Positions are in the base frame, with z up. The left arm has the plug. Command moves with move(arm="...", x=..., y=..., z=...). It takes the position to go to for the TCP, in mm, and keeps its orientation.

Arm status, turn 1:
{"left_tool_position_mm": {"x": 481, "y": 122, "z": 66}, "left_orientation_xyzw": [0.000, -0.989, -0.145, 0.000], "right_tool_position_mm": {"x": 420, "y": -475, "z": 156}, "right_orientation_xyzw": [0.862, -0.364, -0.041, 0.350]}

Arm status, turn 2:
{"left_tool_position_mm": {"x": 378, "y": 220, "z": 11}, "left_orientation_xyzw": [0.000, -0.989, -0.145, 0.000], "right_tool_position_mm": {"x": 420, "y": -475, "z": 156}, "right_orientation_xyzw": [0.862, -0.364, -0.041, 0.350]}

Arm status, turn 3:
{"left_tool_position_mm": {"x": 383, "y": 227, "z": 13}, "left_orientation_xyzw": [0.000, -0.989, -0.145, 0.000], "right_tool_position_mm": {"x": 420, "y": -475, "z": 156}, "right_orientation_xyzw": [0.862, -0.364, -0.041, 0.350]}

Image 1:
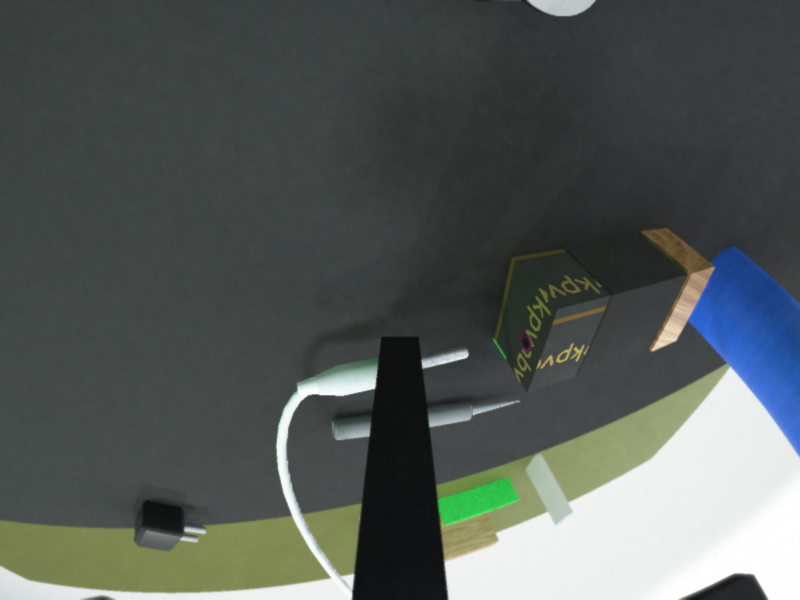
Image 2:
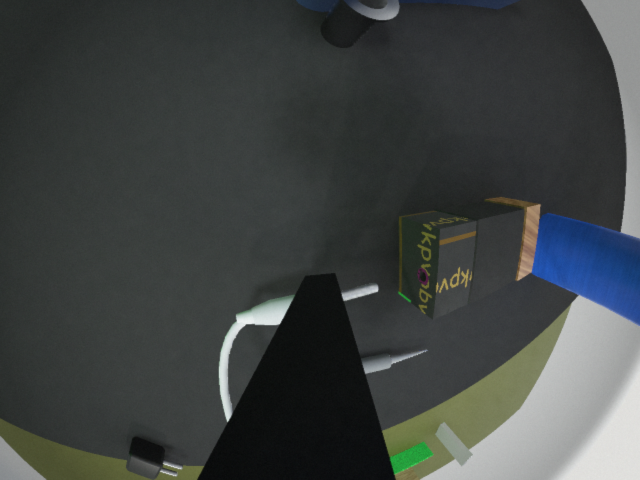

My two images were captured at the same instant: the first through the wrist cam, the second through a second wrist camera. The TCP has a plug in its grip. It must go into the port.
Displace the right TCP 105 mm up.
move(arm="right", x=420, y=-475, z=261)

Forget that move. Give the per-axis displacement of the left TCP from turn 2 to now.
{"x": 5, "y": 7, "z": 2}
